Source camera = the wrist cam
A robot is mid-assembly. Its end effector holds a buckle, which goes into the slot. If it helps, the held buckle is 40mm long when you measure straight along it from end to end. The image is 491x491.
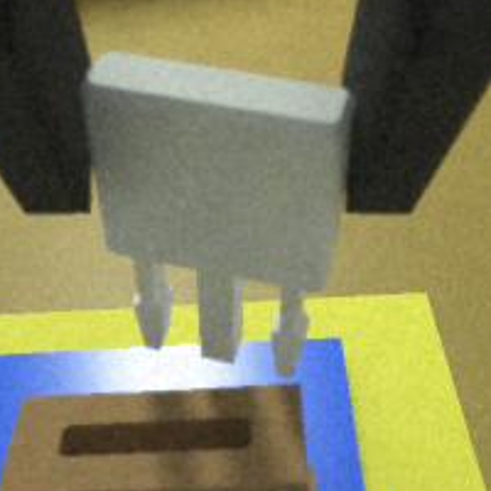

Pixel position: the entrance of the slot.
(155, 436)

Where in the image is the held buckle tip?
(221, 350)

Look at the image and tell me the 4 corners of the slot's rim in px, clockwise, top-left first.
(63, 425), (251, 416), (251, 448), (56, 457)

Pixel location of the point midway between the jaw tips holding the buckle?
(218, 144)

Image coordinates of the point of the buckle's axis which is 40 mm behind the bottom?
(216, 89)

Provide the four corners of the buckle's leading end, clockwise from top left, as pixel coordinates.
(155, 322), (299, 352), (291, 379), (144, 348)

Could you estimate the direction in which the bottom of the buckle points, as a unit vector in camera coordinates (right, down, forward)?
[-0.01, 0.55, 0.84]

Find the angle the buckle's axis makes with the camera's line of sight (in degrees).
41°

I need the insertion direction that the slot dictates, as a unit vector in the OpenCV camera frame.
[0.06, 0.72, 0.69]

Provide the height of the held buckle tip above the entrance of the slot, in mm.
1.9 mm

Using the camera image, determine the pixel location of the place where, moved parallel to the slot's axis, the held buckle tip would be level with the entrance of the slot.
(222, 361)

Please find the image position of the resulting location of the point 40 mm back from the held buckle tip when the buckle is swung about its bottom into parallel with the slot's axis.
(193, 49)

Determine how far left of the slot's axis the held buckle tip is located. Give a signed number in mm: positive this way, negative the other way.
-10.5

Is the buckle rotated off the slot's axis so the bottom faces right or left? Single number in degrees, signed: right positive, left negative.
-2

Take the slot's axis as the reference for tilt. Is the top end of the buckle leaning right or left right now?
Right

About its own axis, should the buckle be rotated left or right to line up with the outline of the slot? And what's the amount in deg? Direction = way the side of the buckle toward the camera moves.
Right, 15°

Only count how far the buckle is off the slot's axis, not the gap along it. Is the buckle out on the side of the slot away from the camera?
Yes

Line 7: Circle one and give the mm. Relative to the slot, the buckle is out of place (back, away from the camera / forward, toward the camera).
Back, away from the camera, 14.2 mm

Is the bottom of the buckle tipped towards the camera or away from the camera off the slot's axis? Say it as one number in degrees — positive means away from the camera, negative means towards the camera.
14

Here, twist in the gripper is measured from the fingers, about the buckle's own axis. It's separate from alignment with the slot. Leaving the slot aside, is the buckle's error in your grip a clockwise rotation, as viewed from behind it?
Yes

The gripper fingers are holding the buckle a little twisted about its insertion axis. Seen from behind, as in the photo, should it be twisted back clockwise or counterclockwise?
Counterclockwise
